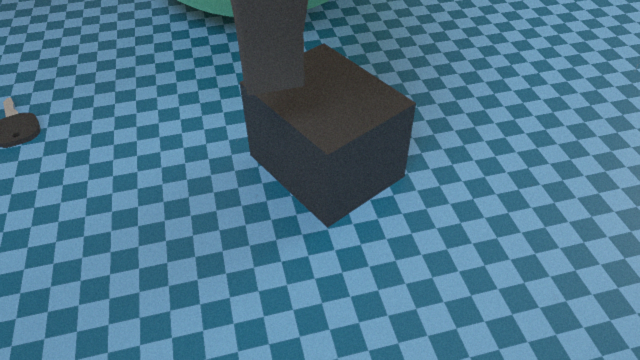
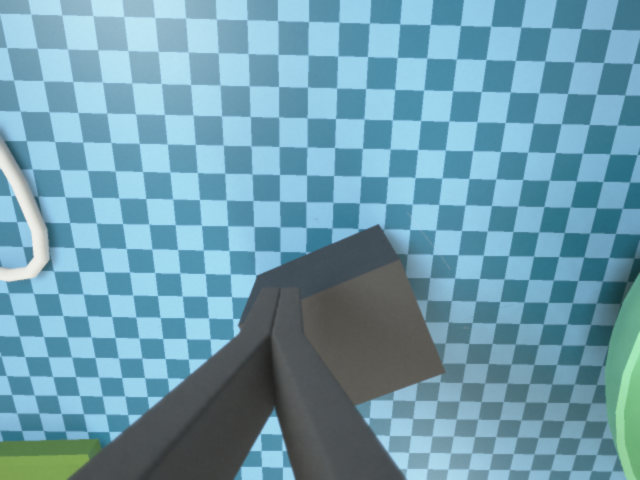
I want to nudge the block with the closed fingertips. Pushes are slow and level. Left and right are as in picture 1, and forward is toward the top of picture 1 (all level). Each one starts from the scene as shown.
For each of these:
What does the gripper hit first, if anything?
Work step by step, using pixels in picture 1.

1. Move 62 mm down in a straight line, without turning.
Path of the gripper's tip: (273, 82) to (283, 195)
Height above the table: 69 mm to 7 mm
After 25 mm, a finger hits the block at (303, 127).
Answer: The block

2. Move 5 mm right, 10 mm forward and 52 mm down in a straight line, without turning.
Path of the gripper's tip: (273, 82) to (294, 163)
Height above the table: 69 mm to 17 mm
After 25 mm, a finger hits the block at (309, 118).
Answer: The block
